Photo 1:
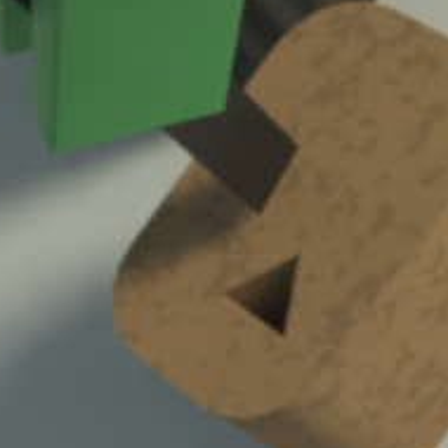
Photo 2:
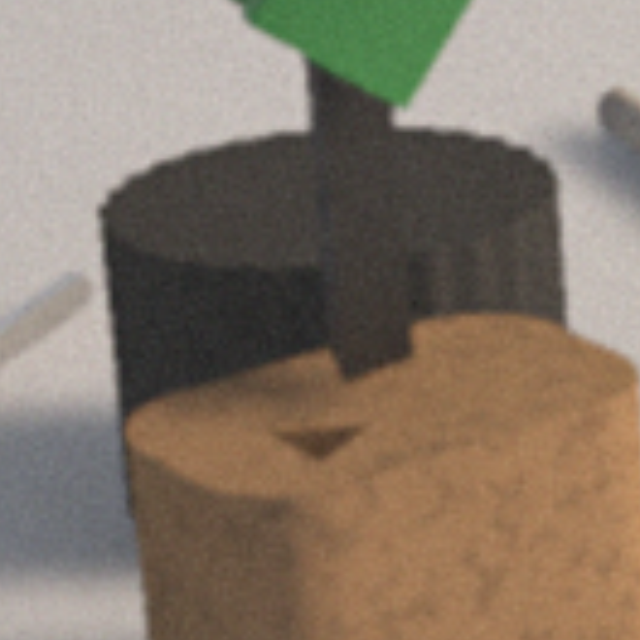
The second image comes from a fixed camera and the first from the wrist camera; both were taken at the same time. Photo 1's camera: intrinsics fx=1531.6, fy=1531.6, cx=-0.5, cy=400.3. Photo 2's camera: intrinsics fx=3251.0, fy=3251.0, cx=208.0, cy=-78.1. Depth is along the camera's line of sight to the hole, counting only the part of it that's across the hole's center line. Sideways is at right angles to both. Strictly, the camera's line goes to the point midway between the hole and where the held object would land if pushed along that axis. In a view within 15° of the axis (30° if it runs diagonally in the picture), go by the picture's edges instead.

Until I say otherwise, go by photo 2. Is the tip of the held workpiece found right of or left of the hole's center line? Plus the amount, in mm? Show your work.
Tip at (362, 365), hole at (319, 437)
Gap along the axis ≈ 1.7 mm
Pushed straight in, it lands at (364, 384)
Its miss has a component of 49.5 px right
Scale that way ≈ 11.9 px/mm
Offset = 49.5 / 11.9 = 4.2 mm
=> 4.2 mm right
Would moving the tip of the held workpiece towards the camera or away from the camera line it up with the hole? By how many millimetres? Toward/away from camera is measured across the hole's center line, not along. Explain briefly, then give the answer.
Photo 2: tip at (362, 365), hole at (319, 437)
Photo 1: tip at (262, 175), hole at (267, 294)
Let g be the gap along the axis, d the offset away from photo 2's camera, and s the offset to the right in photo 2
s ≈ 4.2 mm
In photo 2 it looks 5.8 mm out along the axis: 0.93 g + 0.37 d = 5.8
In photo 1 it looks 7.9 mm out along the axis: 0.53 g + 0.76 d - 0.39 s = 7.9
Solving: g = 1.7 mm, d = 11.3 mm
=> 11.3 mm towards
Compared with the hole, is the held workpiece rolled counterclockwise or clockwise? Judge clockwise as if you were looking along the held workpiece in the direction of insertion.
clockwise
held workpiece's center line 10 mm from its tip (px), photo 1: (218, 133)
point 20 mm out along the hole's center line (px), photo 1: (172, 219)
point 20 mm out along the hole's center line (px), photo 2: (299, 206)
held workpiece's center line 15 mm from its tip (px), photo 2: (348, 198)
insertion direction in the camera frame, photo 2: [0.09, 0.97, 0.22]
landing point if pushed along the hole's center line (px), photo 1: (269, 181)
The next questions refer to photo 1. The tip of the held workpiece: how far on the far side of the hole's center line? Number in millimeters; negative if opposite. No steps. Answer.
+8.6
